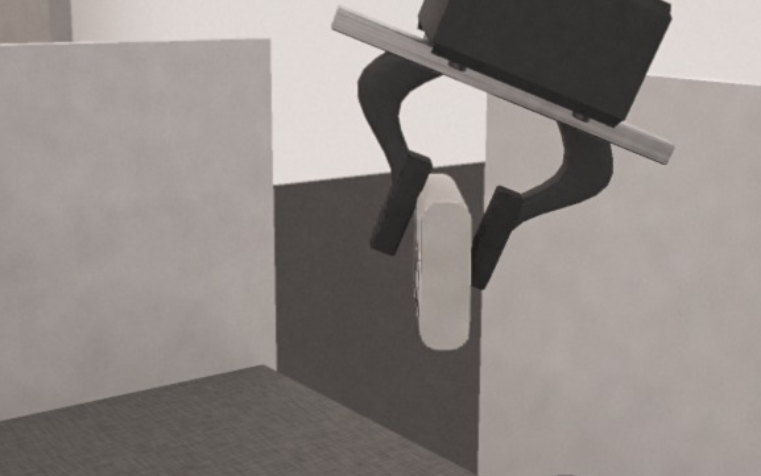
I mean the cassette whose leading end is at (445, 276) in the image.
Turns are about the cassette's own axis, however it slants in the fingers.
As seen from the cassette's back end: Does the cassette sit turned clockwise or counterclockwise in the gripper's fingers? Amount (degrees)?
clockwise, 21.6 degrees
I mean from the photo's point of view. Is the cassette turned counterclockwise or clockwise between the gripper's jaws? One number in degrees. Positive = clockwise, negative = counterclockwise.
-21.6
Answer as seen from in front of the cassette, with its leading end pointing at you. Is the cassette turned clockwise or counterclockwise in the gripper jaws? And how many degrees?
counterclockwise, 21.6 degrees
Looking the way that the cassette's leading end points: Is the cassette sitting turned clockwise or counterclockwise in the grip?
clockwise
